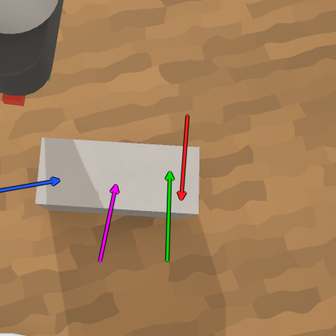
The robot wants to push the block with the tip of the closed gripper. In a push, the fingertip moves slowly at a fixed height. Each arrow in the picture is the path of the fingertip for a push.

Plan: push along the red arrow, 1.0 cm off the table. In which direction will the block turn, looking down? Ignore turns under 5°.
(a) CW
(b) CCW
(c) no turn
a
